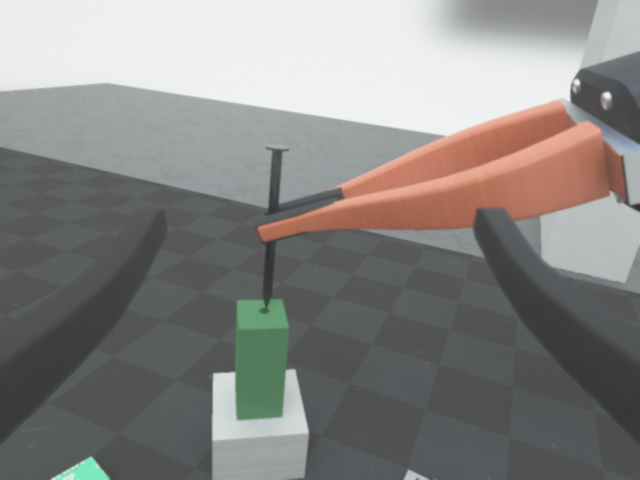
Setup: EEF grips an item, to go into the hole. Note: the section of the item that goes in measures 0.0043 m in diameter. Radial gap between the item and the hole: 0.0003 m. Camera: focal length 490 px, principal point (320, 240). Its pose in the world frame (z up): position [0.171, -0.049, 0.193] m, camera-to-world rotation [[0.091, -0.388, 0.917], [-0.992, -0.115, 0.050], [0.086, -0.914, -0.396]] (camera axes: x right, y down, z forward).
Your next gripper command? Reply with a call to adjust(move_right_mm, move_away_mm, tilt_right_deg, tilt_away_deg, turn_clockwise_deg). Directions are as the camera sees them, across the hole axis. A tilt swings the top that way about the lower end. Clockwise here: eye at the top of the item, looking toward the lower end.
adjust(-0.7, -1.5, -1, -5, 0)

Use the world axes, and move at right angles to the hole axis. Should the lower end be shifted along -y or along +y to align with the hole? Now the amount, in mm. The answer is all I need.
0 mm

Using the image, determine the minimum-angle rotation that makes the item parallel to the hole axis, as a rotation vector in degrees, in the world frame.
[0, -6, 0]

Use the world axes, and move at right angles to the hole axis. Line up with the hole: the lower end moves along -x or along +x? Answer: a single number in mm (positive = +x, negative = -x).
-2

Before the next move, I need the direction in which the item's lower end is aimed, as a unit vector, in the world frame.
[-0.10, 0.00, -1.00]
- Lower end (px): (266, 308)
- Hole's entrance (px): (264, 310)
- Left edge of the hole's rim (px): (258, 310)
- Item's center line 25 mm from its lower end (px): (269, 255)
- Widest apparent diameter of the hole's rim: 11 px
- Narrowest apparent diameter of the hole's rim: 6 px
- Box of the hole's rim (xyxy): [258, 307, 269, 313]
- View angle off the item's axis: 64°
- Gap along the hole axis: 0 mm
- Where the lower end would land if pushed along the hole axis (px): (266, 309)
